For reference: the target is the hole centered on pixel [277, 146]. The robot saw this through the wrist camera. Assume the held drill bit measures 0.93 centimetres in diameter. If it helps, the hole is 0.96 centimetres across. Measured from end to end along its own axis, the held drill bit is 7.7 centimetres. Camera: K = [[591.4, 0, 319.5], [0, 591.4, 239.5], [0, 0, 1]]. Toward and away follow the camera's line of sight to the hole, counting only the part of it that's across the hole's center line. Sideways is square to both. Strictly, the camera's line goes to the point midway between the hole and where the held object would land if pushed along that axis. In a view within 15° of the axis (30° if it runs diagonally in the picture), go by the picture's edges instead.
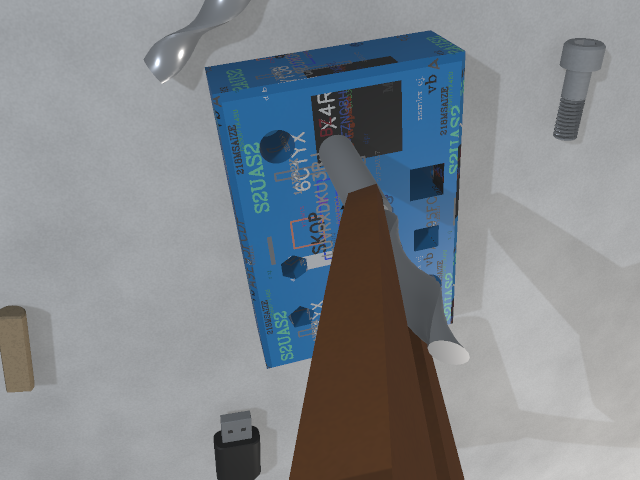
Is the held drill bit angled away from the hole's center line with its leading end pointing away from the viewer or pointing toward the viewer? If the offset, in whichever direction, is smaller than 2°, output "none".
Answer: none
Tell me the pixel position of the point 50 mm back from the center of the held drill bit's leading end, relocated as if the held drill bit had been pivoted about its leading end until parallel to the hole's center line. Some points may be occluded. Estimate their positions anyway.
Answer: [401, 250]
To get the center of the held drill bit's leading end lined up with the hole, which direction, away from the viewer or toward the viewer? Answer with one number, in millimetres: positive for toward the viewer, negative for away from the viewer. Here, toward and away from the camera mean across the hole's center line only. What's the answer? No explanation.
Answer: 7.1
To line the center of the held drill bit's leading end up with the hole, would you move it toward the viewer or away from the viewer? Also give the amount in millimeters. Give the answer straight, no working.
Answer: Toward, 7.1 mm
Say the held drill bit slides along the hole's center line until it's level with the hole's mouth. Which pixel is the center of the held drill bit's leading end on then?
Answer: [331, 144]
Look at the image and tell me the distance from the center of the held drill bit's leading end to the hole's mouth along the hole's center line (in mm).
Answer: 3.8 mm
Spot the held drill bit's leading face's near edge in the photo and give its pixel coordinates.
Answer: [329, 138]
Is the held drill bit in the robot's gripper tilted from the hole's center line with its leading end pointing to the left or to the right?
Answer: Right
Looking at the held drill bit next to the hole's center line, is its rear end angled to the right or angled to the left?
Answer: Left
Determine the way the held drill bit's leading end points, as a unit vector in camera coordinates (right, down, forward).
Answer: [-0.22, -0.55, 0.80]
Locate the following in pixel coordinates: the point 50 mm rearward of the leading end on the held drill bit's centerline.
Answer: [396, 258]
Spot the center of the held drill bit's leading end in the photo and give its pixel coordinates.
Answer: [335, 149]
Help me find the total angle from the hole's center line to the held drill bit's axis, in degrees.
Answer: 2°
